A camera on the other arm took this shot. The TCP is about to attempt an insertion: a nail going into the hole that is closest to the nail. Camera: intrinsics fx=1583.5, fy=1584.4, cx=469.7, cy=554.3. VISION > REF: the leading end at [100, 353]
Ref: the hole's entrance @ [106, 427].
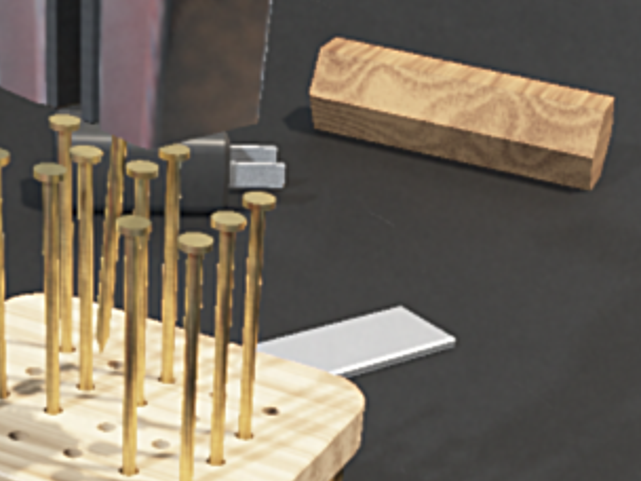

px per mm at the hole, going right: 7.2
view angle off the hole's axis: 60.5°

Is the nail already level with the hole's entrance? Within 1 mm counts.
no
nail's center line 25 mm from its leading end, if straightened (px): [101, 180]
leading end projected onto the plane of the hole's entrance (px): [100, 429]

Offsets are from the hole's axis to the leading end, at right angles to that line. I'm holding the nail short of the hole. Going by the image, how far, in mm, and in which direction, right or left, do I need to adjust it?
0.8 mm, right

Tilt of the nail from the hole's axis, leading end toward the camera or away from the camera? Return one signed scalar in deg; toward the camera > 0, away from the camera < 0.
-4.6

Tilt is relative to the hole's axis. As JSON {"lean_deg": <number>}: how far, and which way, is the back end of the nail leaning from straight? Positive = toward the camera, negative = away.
{"lean_deg": 4.6}

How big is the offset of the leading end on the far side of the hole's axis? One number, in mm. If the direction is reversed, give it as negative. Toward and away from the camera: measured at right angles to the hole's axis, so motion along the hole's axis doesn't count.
-0.8

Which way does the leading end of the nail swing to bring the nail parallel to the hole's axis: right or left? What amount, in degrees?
right, 3.9°

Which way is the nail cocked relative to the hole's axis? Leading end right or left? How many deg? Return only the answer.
left, 3.9°
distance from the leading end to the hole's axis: 1.2 mm
